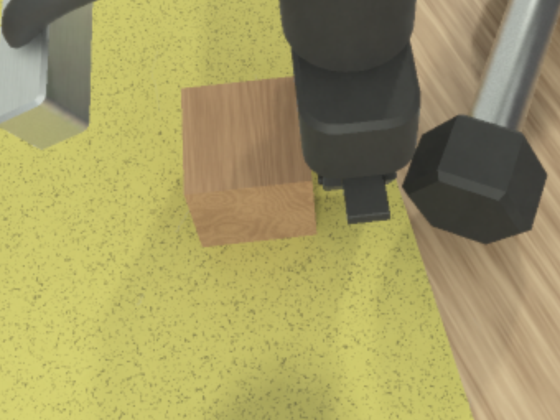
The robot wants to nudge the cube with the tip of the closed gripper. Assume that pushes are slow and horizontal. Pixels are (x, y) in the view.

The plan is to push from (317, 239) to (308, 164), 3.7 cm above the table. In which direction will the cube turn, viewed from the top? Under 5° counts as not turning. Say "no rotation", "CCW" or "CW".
CCW
